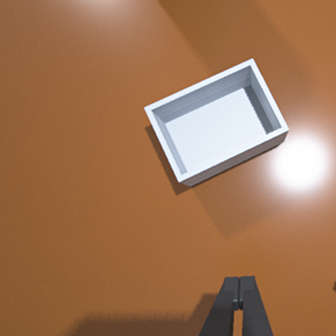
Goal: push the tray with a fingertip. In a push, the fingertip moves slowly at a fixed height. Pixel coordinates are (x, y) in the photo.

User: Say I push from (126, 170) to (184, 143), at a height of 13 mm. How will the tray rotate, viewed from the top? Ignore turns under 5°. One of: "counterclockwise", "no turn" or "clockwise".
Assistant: no turn
